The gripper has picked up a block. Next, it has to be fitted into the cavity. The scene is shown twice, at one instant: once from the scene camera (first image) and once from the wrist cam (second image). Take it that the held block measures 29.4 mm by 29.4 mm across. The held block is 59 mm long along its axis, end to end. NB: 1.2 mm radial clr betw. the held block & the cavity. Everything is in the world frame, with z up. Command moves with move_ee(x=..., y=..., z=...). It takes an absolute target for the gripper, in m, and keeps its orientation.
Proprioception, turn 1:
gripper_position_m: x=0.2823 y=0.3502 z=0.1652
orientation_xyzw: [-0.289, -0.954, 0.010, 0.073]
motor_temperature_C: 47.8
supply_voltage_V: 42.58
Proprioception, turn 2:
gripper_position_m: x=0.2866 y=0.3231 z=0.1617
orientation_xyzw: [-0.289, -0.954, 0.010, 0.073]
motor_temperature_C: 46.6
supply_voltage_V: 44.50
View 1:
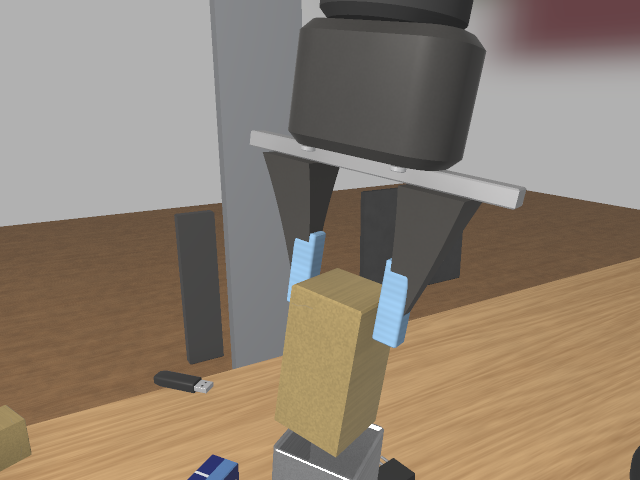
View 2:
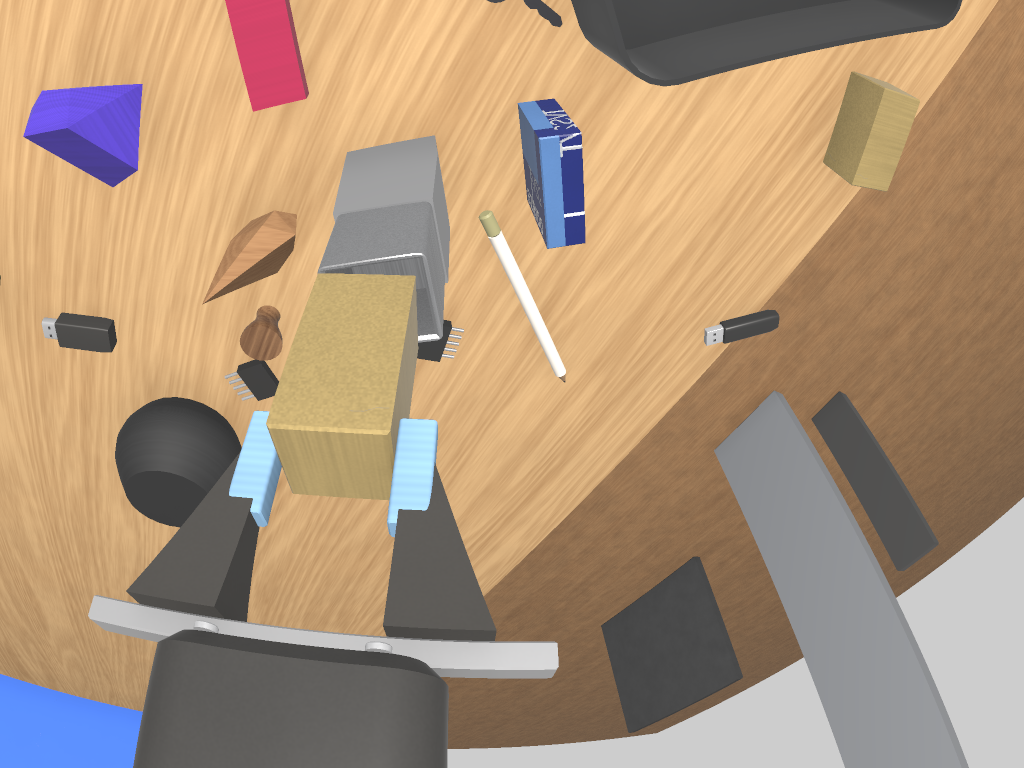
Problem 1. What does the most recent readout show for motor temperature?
46.6 C
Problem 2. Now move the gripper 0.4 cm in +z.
move_ee(x=0.2866, y=0.3231, z=0.1657)
